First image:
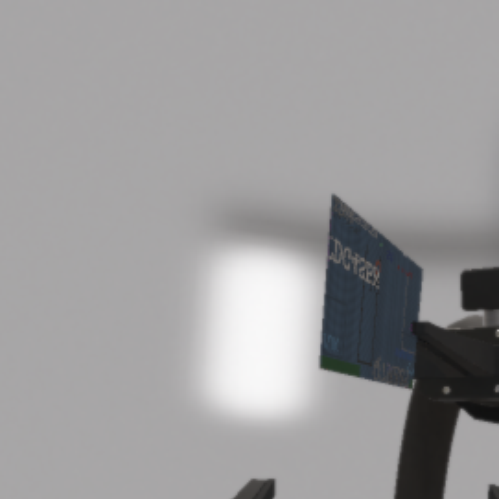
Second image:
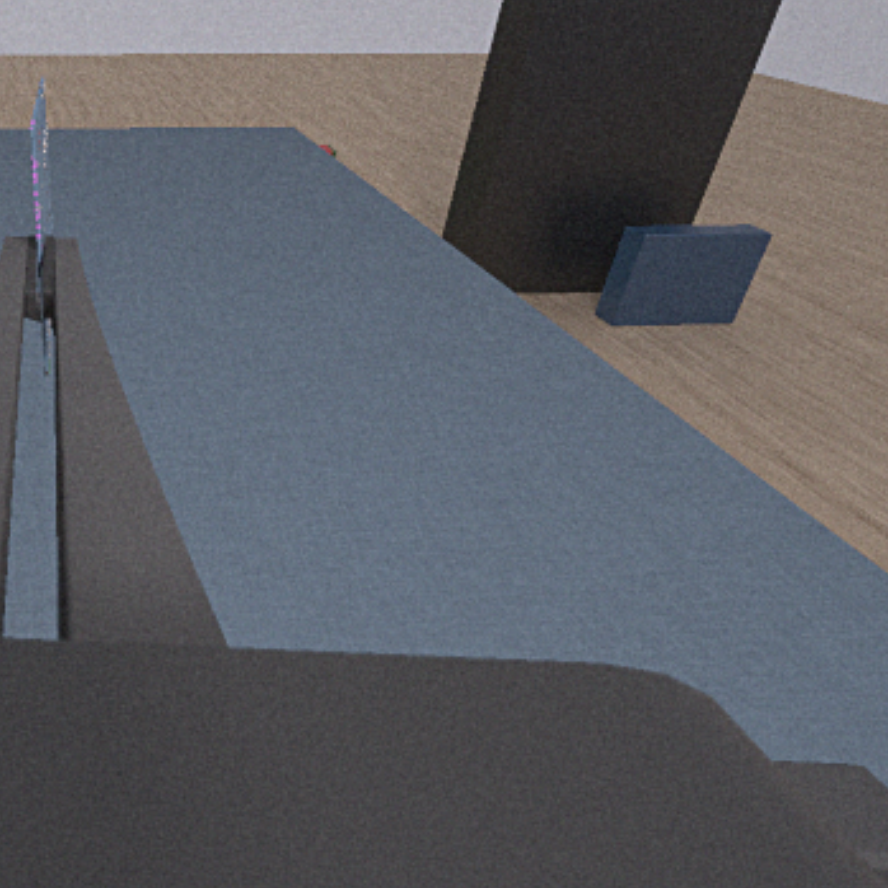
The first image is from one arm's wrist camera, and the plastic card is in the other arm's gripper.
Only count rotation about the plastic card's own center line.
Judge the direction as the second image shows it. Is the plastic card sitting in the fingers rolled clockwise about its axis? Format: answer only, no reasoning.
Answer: no
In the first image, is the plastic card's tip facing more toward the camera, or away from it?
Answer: toward
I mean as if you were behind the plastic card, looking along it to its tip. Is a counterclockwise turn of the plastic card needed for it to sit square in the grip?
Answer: no
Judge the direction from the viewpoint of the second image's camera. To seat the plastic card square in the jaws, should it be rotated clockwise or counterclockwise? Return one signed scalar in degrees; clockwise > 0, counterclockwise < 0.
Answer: 5
